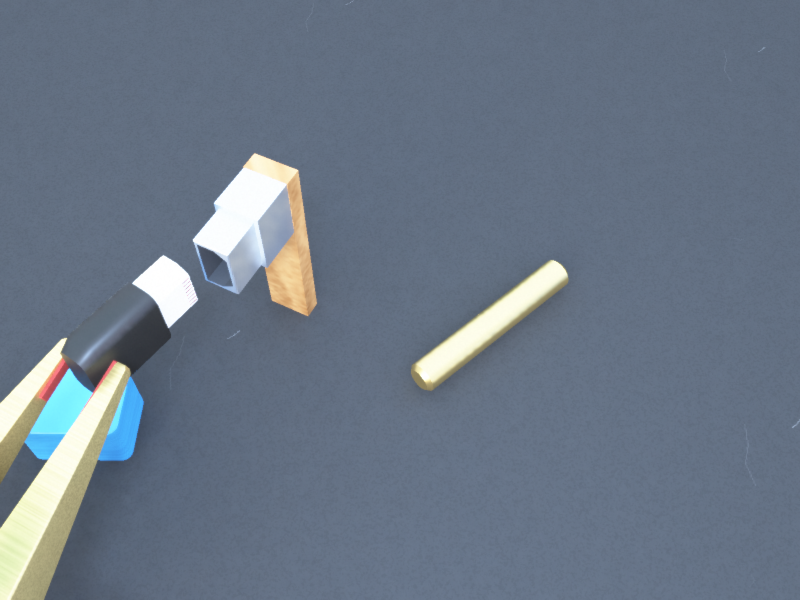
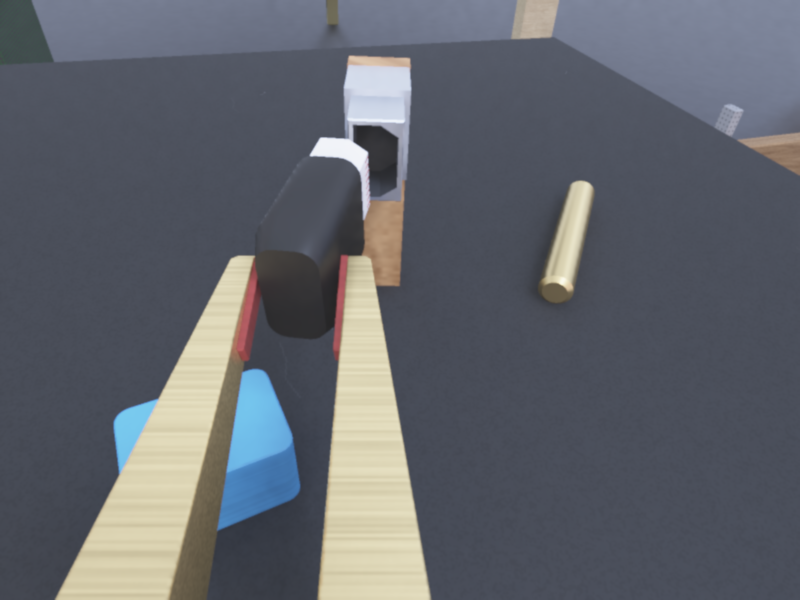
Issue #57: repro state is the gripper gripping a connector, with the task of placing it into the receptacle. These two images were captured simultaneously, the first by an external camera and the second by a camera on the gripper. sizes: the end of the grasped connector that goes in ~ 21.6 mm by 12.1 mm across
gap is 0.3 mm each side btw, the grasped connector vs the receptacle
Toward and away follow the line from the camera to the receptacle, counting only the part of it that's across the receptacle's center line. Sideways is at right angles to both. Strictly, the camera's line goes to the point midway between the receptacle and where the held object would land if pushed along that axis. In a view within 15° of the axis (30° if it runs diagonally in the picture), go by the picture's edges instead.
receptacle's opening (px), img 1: [216, 268]
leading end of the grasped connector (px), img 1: [182, 280]
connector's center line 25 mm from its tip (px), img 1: [133, 325]
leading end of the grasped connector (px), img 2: [346, 177]
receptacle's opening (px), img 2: [375, 162]
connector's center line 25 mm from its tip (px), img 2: [323, 227]
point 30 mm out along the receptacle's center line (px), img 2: [372, 219]
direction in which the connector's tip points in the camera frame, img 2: [0.14, -0.64, 0.75]
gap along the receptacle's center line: 11 mm
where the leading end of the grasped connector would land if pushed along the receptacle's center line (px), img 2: [349, 158]
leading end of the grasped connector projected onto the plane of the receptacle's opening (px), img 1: [199, 259]
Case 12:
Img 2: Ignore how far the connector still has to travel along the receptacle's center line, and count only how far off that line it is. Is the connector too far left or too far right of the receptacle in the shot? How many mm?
Left, 8 mm
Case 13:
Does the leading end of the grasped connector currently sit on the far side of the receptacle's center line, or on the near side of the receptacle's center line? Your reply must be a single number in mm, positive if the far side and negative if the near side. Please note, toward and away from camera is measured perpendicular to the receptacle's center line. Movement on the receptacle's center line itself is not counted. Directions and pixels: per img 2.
0
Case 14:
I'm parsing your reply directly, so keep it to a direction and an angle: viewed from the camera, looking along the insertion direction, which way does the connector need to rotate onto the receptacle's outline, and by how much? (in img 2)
clockwise 2°
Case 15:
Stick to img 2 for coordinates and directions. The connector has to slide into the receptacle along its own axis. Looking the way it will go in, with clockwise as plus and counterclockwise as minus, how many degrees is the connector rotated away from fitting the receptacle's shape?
-2°
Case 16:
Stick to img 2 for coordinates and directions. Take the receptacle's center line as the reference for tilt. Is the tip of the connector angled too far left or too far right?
Too far right
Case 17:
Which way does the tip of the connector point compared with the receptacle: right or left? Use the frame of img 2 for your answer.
Right
